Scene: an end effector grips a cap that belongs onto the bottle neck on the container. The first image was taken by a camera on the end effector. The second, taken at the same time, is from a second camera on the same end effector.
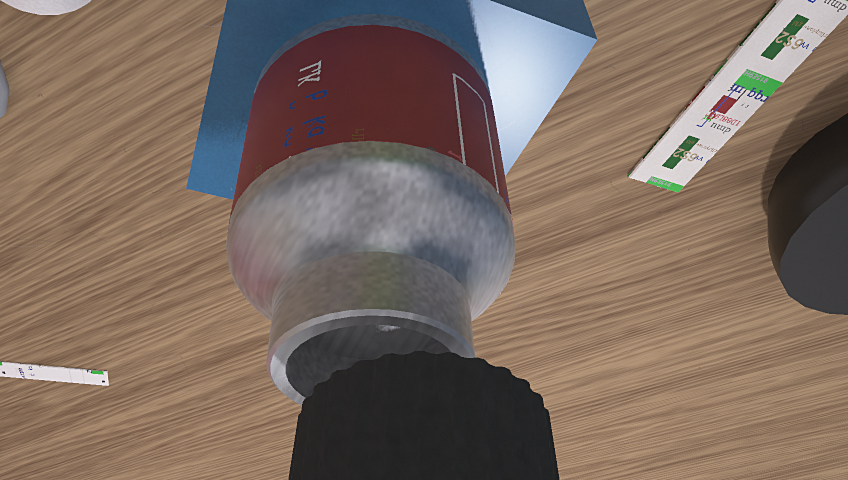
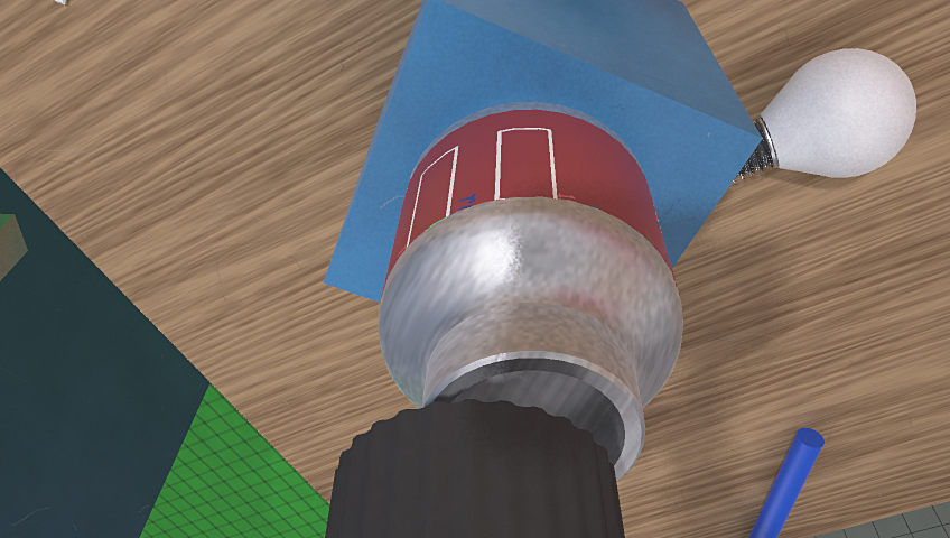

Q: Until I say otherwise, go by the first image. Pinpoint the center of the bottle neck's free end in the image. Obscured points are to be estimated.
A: (372, 373)
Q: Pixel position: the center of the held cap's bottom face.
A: (423, 430)
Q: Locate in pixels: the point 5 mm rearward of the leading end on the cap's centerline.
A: (423, 459)
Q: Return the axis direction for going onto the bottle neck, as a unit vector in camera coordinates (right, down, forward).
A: [-0.04, -0.75, 0.66]
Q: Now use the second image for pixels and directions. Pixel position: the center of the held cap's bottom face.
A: (475, 486)
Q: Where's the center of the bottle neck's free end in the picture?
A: (531, 439)
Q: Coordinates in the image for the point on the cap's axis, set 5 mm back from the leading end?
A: (475, 519)
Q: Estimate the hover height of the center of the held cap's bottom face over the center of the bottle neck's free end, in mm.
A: 9.9
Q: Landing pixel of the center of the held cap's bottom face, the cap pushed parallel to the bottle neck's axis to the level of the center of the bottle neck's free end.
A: (477, 433)
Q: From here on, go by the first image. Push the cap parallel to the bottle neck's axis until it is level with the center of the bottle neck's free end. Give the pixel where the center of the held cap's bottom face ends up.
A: (421, 374)
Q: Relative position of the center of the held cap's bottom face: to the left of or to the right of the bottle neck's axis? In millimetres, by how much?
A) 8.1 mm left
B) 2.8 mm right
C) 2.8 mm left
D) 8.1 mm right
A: D
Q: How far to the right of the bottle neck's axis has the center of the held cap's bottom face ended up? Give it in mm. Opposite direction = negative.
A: 8.1
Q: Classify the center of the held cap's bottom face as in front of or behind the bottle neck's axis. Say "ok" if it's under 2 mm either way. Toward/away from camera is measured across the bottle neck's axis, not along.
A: ok
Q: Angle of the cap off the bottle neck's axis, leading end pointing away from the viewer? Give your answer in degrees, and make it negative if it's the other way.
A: 7
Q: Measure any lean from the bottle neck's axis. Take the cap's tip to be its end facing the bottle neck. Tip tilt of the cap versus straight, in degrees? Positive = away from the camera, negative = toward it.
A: +7°
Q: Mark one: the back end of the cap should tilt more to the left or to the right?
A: right
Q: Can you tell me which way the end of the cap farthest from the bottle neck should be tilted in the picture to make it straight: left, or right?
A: Right
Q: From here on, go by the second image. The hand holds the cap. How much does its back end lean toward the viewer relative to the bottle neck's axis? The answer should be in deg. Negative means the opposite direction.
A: -7
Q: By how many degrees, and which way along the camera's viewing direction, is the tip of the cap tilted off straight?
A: 7° toward the camera
